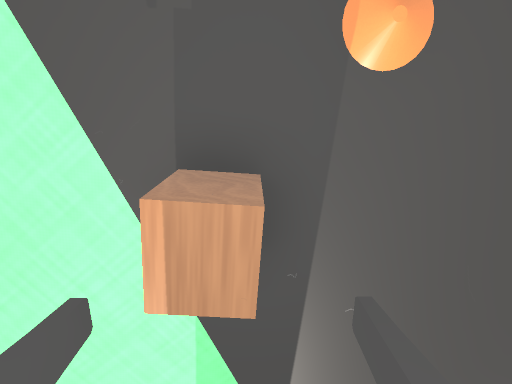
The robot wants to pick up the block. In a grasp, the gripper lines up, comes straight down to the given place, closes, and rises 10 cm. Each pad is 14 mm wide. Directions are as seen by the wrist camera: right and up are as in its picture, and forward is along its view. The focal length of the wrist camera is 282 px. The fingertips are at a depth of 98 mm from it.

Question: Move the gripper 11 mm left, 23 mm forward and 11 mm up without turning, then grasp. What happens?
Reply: The fingers miss it, and close on air.

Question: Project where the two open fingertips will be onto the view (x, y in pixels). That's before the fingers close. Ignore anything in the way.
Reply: (96, 263) and (310, 263)
